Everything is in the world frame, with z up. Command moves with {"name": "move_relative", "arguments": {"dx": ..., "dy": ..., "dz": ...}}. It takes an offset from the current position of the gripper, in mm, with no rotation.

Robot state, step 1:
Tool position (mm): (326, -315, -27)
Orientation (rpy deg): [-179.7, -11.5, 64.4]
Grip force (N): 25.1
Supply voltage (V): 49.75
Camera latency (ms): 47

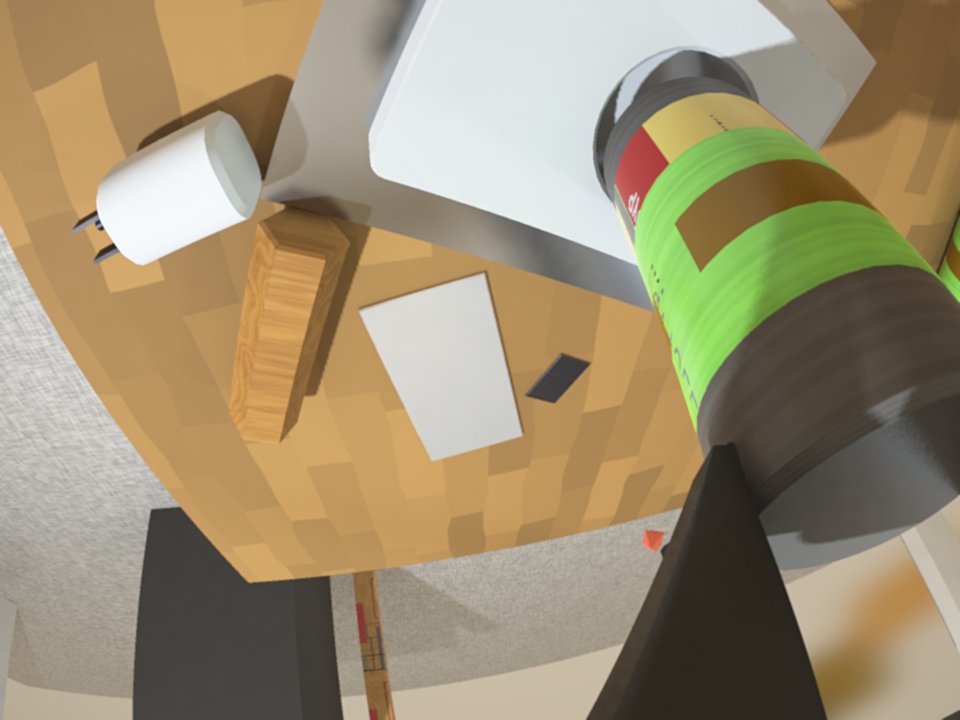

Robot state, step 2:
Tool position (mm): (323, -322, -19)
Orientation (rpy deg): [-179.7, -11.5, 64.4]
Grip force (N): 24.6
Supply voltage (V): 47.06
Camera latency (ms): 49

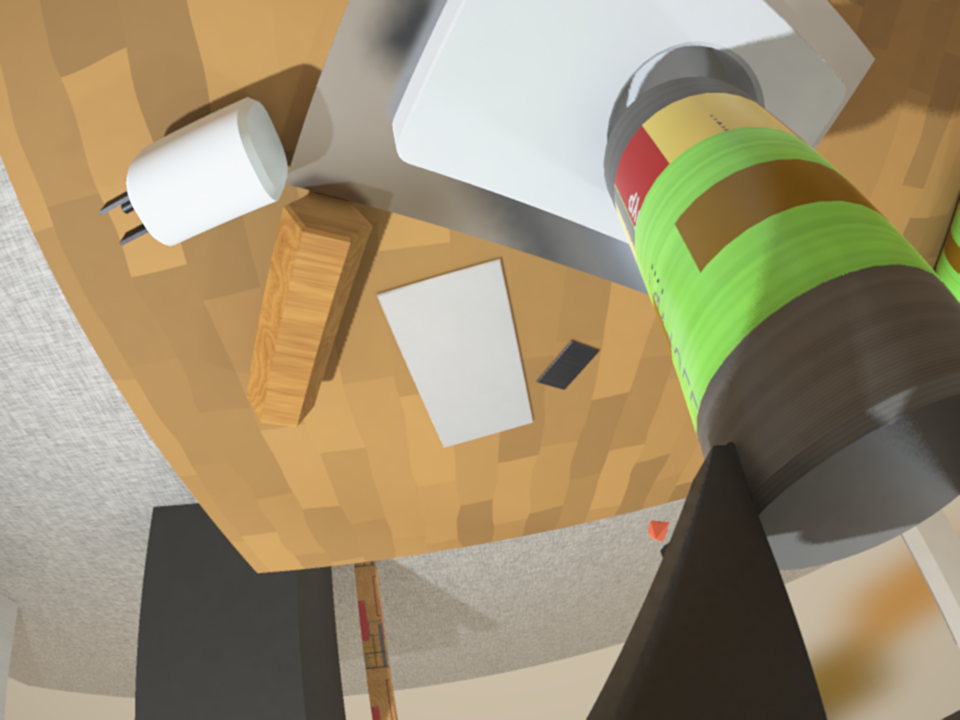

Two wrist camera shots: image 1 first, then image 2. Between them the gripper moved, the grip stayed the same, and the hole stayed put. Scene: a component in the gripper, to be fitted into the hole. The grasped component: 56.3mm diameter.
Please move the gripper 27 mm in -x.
{"name": "move_relative", "arguments": {"dx": -27, "dy": 0, "dz": 0}}
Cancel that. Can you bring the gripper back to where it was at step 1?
{"name": "move_relative", "arguments": {"dx": 3, "dy": 7, "dz": -8}}
